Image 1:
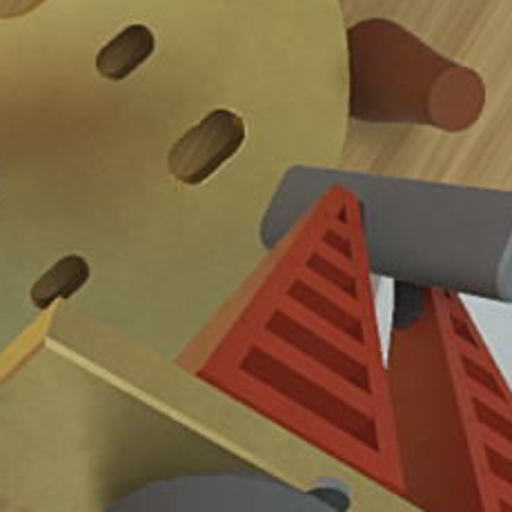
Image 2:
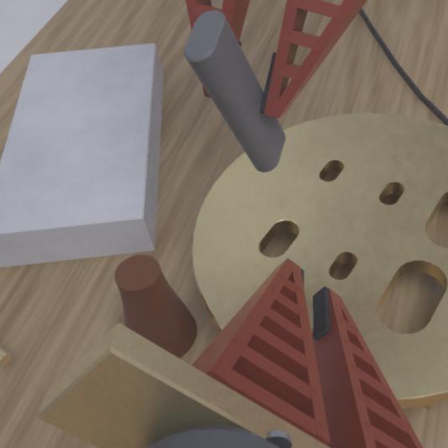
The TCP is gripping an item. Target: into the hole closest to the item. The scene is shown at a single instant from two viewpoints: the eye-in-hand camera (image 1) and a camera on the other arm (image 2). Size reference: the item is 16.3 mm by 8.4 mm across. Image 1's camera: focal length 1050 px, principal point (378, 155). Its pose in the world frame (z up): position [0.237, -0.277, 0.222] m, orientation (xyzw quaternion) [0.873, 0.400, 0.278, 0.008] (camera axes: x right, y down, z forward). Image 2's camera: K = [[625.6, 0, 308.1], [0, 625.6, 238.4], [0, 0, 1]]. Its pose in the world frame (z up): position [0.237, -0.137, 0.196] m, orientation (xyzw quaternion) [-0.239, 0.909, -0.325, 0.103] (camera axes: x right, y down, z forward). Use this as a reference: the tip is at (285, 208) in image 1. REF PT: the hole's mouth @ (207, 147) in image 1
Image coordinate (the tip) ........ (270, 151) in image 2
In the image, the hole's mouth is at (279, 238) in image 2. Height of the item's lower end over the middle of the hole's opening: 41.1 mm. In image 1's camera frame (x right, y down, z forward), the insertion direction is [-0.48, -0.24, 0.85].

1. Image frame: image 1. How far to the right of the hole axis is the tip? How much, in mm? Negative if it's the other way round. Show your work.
Tip at (285, 208), hole at (207, 147)
Gap along the axis ≈ 41.1 mm
Pushed straight in, it lands at (205, 153)
Its miss has a component of 2.6 px to the left
Scale that way ≈ 4.63 px/mm
Offset = 2.6 / 4.63 = 0.6 mm
So: -0.6
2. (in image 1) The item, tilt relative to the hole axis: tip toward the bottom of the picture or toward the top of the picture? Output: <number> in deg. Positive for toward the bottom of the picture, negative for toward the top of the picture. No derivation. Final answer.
6
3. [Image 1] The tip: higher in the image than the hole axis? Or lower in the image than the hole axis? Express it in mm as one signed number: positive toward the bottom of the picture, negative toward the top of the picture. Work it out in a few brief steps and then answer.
Tip at (285, 208), hole at (207, 147)
Gap along the axis ≈ 41.1 mm
Pushed straight in, it lands at (205, 153)
Its miss has a component of 5.8 px toward the bottom of the picture
Scale that way ≈ 4.65 px/mm
Offset = 5.8 / 4.65 = 1.2 mm
So: 1.2
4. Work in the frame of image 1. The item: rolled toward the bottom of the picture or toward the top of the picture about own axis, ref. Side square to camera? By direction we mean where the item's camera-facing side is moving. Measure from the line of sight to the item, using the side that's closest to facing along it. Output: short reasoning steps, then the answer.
Across its tip, its midline runs from (267, 246) to (302, 171)
Square to the camera, that would run from (278, 250) to (292, 166)
So it's rolled about 20° toward the top of the picture
So: up
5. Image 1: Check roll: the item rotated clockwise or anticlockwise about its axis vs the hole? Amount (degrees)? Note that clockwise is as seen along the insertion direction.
14 deg anticlockwise
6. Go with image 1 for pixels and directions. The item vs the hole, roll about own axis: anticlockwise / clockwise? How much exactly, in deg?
14 deg anticlockwise
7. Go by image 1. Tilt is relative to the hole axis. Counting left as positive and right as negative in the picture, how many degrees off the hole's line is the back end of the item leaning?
-17°
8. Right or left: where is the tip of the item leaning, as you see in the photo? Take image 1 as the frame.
left
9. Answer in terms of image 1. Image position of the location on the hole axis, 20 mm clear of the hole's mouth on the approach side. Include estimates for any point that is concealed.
(243, 171)
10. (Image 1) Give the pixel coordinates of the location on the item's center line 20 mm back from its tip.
(366, 222)
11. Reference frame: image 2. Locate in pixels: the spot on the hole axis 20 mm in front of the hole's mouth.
(275, 200)
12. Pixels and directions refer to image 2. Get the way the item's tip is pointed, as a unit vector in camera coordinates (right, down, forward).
[0.26, 0.43, 0.86]
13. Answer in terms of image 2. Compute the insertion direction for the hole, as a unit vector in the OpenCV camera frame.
[0.03, 0.64, 0.77]
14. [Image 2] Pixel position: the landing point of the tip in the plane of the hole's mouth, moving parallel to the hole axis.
(279, 235)
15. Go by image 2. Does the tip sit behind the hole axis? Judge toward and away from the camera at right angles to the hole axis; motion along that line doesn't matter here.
yes
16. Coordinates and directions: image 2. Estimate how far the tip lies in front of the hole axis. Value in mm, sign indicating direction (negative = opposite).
-1.3
